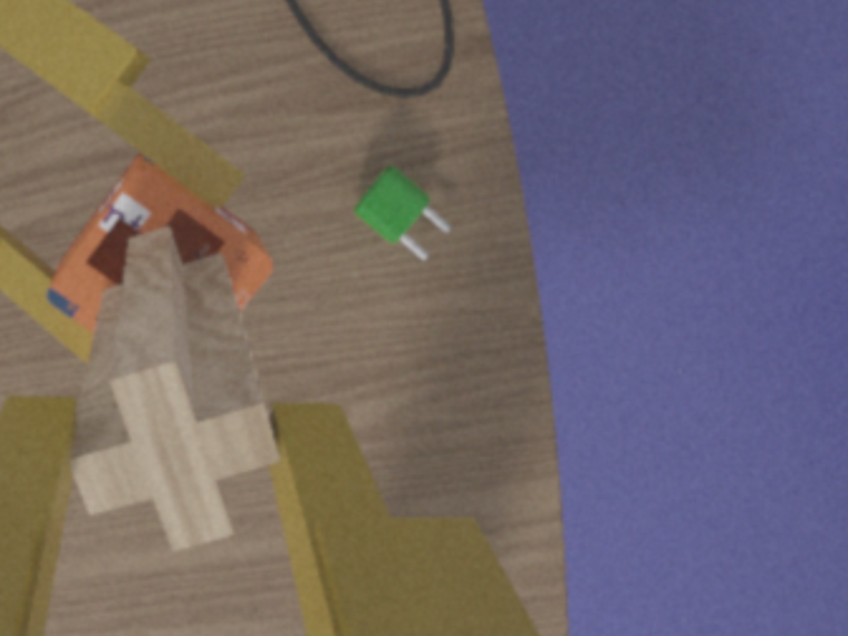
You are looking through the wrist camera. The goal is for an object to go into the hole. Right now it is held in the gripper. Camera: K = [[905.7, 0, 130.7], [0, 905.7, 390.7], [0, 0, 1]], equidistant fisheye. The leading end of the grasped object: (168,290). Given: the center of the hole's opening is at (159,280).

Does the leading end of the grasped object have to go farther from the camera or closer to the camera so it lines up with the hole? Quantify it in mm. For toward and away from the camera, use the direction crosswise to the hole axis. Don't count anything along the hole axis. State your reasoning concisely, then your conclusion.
Leading end at (168,290), hole at (159,280)
Gap along the axis ≈ 0.6 mm
Pushed straight in, it lands at (168,289)
Its miss has a component of 9.5 px farther from the camera
Scale that way ≈ 3.46 px/mm
Offset = 9.5 / 3.46 = 2.7 mm
So: Closer, 2.7 mm

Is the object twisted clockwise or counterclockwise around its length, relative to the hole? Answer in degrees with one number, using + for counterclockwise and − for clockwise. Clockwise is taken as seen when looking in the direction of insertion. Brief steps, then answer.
Across its leading end, its midline runs from (109,308) to (228,271)
Matched to the hole, that would run from (132,337) to (206,241)
So it's rolled about 35° clockwise
So: -35

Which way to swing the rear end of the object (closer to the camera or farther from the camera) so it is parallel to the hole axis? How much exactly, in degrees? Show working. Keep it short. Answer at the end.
If it were straight, the object would be seen about 16° from end-on
It's seen about 16° from end-on
Its rear end leans 16 - 16 = 0°
So: 0°

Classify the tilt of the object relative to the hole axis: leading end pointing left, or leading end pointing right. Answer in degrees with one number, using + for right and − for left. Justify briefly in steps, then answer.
Leading end at (168,290)
50 mm back along its center line: (170,351)
If it were straight, that would be at (173,349)
The difference has a component of 2.3 px left
At about 4.42 px/mm, that's 2.3 / 4.42 = 0.5 mm
Its rear end leans asin(0.5 / 50) = 1° that way, so its leading end points right
So: +1

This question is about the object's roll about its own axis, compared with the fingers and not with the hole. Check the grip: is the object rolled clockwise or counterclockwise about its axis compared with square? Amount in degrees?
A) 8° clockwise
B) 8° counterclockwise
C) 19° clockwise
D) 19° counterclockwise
D
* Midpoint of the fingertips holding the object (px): (173,425)
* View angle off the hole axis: 15°
